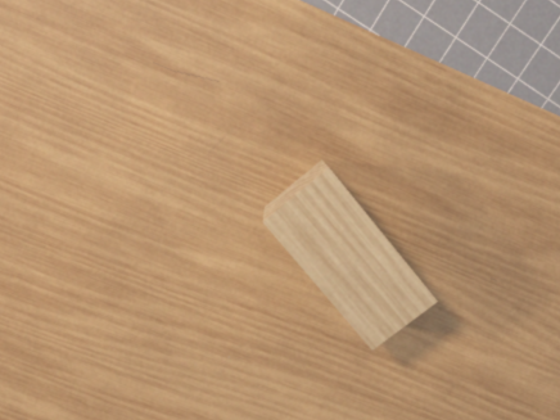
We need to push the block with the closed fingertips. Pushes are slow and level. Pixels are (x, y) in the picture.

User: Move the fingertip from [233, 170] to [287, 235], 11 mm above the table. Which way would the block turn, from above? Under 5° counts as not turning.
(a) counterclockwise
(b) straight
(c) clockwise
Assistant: a
